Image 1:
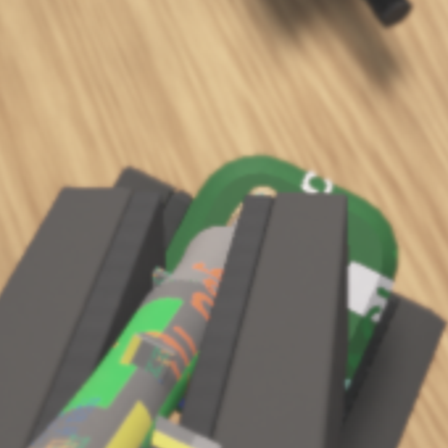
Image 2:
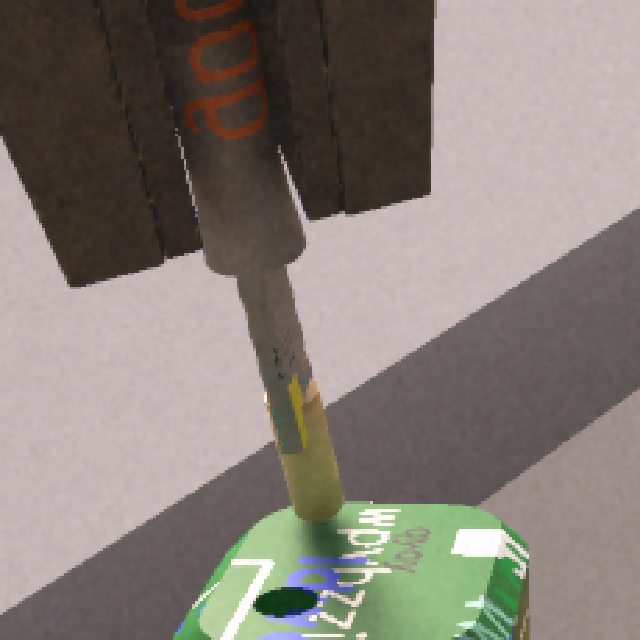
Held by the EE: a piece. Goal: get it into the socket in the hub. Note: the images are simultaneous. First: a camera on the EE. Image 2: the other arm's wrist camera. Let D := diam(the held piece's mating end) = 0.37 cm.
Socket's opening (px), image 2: x=286, y=601
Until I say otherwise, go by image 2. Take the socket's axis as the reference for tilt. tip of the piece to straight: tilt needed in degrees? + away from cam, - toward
-16°
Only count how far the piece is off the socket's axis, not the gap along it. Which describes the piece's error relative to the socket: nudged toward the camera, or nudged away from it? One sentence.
It's nudged away from the camera.
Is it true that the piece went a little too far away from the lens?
Yes
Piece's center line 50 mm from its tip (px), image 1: x=147, y=374
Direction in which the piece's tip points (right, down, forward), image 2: [0.04, 0.83, 0.56]
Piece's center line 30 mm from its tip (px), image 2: x=231, y=151
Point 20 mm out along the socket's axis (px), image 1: x=212, y=344
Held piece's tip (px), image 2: x=319, y=506
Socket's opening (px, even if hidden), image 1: x=208, y=331
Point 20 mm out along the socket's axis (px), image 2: x=269, y=316
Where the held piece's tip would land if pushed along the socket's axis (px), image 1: x=263, y=205
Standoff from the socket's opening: 1.1 mm
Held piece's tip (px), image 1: x=263, y=205
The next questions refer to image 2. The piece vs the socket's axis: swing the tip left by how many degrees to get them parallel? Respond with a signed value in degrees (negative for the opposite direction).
8
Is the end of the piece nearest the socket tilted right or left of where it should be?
right
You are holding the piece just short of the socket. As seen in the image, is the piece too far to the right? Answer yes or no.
Yes
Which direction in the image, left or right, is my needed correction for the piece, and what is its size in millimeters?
Left, 2.6 mm
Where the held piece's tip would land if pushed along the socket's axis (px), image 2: x=320, y=519
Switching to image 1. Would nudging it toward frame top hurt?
Yes
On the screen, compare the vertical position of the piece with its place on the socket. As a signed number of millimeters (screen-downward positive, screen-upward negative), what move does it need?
+11.9 mm
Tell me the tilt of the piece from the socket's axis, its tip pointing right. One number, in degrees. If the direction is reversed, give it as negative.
11
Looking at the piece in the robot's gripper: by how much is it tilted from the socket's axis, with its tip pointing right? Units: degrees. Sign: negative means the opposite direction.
11
